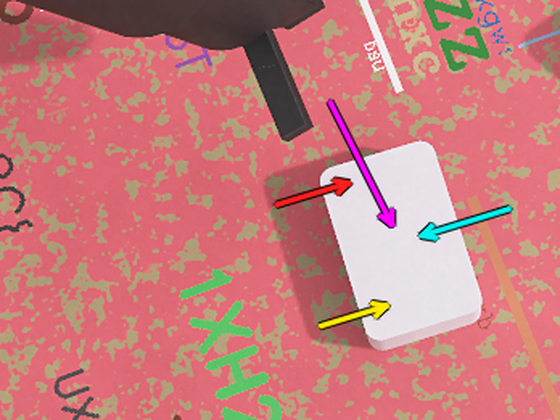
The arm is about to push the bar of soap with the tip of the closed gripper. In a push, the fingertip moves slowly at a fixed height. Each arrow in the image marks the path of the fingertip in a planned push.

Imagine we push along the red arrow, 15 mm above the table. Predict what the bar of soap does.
It slides, and turns clockwise by about 20° (seen from above).

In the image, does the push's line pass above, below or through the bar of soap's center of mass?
Above it

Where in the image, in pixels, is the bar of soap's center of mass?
[401, 246]
